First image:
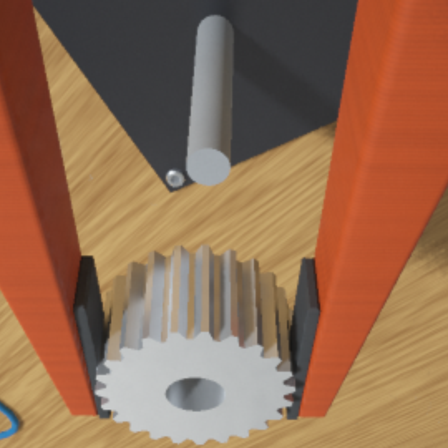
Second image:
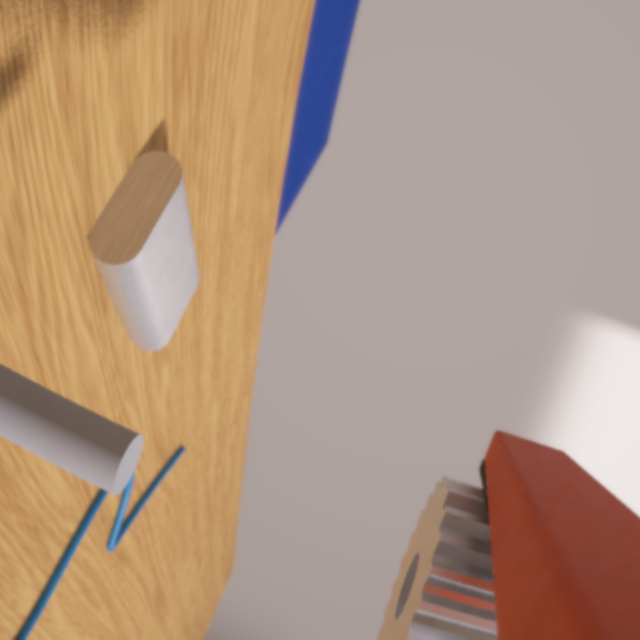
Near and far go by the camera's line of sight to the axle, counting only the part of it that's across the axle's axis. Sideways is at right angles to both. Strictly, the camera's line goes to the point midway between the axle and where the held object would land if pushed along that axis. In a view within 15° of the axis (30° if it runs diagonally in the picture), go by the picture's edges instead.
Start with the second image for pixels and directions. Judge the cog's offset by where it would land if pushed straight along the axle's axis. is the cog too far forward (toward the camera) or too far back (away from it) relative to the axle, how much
too far forward, 1 mm

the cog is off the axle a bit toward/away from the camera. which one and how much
toward, 1 mm

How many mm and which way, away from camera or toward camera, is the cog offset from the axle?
1 mm toward the camera.

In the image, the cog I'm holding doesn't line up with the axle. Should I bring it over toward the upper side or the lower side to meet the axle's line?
upper
